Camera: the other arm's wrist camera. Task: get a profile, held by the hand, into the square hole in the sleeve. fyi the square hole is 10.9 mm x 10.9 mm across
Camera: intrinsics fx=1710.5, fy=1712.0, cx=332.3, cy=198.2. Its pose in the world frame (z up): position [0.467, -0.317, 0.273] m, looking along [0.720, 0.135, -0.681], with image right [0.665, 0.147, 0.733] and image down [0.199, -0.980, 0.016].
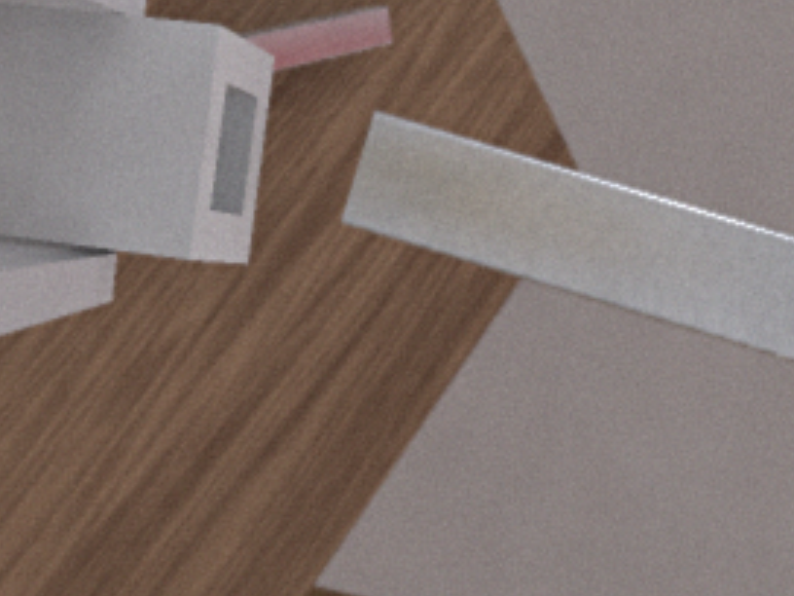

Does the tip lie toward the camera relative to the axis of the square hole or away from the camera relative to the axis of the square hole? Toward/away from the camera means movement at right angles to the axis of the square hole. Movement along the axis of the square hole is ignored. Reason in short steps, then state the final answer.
Tip at (361, 167), square hole at (234, 151)
Gap along the axis ≈ 11.1 mm
Pushed straight in, it lands at (239, 152)
Its miss has a component of 4.9 px away from the camera
Scale that way ≈ 2.95 px/mm
Offset = 4.9 / 2.95 = 1.7 mm
Final answer: Away
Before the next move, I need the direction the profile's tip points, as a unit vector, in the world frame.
[-0.64, 0.15, -0.75]
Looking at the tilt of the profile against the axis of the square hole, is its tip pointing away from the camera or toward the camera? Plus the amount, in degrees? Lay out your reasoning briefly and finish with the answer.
If it were straight, the profile would be seen about 79° from end-on
It's seen about 87° from end-on
Its rear end leans 87 - 79 = 8° away from the camera, so its tip points toward the camera
Final answer: Toward, 8 deg
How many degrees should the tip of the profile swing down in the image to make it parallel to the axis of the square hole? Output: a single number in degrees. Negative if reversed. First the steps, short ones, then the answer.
Tip at (361, 167)
30 mm back along its center line: (695, 268)
If it were straight, that would be at (711, 208)
The difference has a component of 62.5 px down in the image
At about 11.8 px/mm, that's 62.5 / 11.8 = 5.3 mm
Its rear end leans asin(5.3 / 30) = 10° that way, so its tip points up in the image
Final answer: 10
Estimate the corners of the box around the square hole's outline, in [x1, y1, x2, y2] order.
[210, 82, 257, 216]
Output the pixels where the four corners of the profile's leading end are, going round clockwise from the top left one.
(375, 109), (381, 114), (348, 220), (340, 223)
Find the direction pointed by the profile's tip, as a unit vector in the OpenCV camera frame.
[-0.95, -0.29, 0.07]
